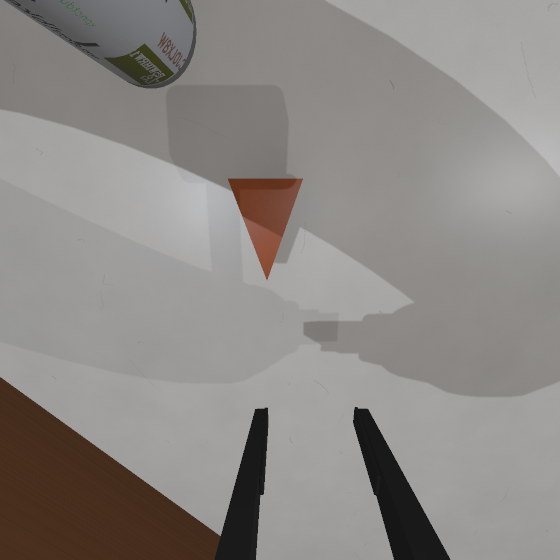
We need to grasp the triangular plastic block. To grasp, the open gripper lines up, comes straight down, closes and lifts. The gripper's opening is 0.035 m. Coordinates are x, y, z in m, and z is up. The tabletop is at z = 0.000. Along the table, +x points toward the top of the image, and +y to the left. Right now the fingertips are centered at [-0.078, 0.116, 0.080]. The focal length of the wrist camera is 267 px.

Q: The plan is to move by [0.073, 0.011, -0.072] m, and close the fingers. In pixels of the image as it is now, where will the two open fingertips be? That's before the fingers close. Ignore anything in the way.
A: [254, 215] and [315, 214]

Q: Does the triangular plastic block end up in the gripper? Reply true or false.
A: false
